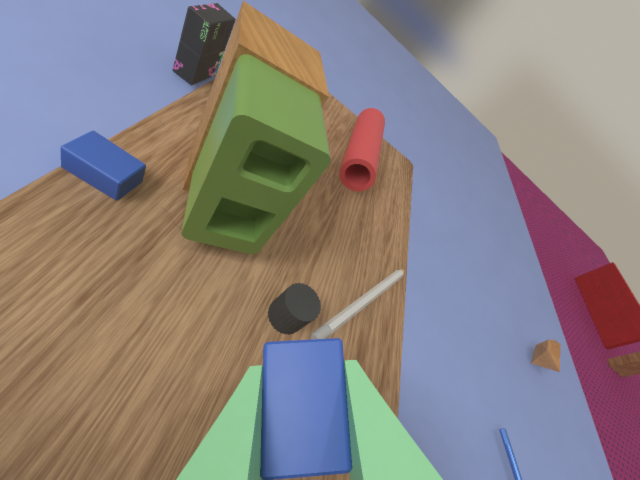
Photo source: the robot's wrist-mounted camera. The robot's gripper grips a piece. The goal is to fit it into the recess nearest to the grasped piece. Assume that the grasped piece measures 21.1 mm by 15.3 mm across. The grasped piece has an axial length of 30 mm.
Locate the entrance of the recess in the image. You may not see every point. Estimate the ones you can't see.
[274, 168]
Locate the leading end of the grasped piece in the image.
[303, 343]
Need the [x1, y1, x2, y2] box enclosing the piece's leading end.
[265, 337, 339, 348]
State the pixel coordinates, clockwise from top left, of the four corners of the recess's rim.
[257, 142], [308, 164], [289, 190], [240, 172]
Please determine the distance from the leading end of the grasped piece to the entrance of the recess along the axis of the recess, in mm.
75
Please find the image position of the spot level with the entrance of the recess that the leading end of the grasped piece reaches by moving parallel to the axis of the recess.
[291, 165]
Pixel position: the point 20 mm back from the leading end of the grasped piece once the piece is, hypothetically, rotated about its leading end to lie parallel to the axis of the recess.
[309, 422]
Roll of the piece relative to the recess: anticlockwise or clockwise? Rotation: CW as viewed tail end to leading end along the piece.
Anticlockwise
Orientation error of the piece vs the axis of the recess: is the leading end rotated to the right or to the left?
Right
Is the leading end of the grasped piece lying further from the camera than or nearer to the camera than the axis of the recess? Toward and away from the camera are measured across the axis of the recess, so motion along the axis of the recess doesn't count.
Nearer
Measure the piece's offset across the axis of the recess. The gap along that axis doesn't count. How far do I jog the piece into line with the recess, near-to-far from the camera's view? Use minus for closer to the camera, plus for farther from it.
+2 mm
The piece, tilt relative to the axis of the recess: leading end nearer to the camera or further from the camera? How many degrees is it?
9° nearer
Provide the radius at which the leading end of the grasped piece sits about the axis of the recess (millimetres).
7
